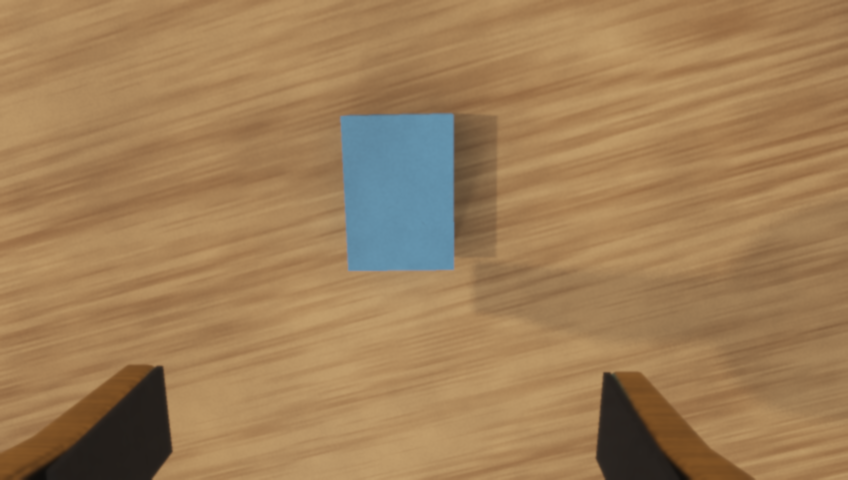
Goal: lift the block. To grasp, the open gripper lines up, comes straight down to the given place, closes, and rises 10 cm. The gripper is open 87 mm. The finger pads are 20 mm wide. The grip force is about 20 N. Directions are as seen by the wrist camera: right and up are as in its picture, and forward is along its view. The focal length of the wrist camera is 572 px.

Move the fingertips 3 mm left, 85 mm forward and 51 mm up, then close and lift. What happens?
It's held firmly, and lifts cleanly.

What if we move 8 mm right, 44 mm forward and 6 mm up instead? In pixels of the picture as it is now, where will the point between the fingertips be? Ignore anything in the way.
(422, 343)

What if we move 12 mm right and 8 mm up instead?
(442, 373)

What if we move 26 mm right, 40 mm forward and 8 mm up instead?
(488, 338)

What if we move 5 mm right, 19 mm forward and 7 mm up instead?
(407, 359)
